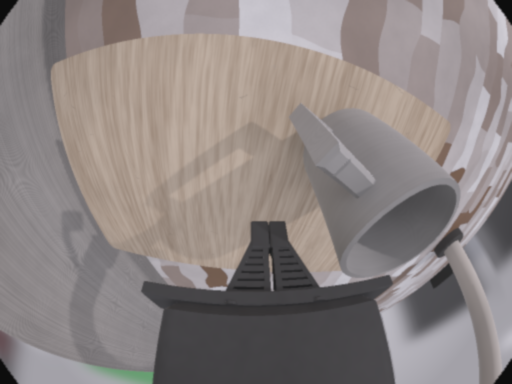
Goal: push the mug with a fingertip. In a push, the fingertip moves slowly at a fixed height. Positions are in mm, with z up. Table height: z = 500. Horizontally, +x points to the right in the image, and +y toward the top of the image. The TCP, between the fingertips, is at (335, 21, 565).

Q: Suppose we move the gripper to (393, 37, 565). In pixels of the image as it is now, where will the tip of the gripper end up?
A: (367, 203)

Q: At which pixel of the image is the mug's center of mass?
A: (364, 176)

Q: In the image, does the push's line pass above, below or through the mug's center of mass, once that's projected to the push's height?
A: Through it

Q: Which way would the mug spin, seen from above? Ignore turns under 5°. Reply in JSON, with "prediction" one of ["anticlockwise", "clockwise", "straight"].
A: {"prediction": "straight"}

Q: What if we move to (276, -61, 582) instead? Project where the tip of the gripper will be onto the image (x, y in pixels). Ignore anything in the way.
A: (198, 298)

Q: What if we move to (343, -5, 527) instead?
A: (273, 211)

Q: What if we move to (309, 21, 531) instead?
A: (228, 189)

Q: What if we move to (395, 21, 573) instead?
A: (365, 231)
